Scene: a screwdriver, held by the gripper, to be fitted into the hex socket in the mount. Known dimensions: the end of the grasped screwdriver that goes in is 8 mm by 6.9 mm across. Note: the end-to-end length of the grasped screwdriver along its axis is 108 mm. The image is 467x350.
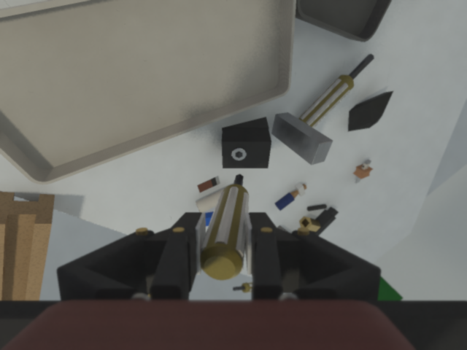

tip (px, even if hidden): (239, 177)
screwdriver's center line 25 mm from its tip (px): (236, 189)
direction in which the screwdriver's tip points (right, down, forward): [0.11, -0.40, 0.91]
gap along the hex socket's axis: 29.0 mm
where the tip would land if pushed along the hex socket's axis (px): (238, 158)
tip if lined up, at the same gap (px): (239, 173)
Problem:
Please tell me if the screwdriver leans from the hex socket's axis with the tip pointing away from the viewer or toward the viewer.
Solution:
away
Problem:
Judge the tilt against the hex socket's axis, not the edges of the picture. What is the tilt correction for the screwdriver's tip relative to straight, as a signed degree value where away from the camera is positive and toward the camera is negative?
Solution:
-19°
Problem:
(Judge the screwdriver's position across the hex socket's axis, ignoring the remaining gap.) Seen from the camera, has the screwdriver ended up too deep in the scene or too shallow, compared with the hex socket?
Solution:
Too deep
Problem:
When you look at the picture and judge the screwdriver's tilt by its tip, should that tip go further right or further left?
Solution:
The tip should go further left.
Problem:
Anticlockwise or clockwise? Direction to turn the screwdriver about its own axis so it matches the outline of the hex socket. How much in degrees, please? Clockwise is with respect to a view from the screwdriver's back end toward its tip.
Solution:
Unclear from this view: probably between 2° clockwise and 33° anticlockwise. I'd look again from closer, or from another side.
